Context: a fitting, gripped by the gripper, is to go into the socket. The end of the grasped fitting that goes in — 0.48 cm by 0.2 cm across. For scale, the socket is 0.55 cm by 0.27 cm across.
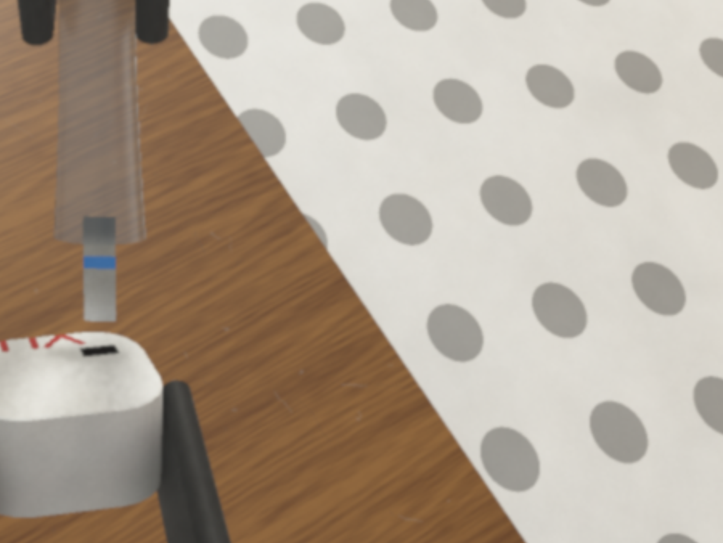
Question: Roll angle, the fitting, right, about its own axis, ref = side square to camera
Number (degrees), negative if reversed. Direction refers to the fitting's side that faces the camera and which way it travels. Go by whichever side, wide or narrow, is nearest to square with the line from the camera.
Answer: -3
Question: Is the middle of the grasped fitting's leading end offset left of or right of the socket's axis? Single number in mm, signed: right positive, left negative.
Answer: +0.2
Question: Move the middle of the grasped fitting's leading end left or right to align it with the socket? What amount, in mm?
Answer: Left, 0.2 mm
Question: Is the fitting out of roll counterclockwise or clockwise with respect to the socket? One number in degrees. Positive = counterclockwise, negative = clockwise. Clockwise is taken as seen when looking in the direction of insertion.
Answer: -17
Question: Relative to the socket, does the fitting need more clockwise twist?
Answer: No.
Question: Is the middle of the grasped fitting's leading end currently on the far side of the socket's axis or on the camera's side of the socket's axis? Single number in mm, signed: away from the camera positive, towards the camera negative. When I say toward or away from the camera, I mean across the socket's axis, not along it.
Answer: -1.1
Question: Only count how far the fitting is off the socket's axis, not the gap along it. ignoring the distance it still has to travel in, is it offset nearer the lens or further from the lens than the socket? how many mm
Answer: nearer the lens, 1.1 mm
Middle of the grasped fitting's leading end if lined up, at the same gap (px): (98, 315)
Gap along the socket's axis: 6.2 mm
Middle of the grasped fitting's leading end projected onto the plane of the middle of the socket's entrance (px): (100, 354)
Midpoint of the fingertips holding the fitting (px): (96, 2)
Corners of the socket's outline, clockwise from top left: (80, 348), (114, 344), (118, 352), (84, 356)
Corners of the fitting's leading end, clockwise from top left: (85, 315), (116, 316), (115, 321), (84, 320)
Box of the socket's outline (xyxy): [80, 344, 118, 356]
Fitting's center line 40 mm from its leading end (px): (97, 64)
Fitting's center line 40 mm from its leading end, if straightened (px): (97, 65)
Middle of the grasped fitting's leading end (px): (100, 318)
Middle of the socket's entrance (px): (99, 350)
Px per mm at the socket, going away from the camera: 3.1
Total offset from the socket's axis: 1.2 mm
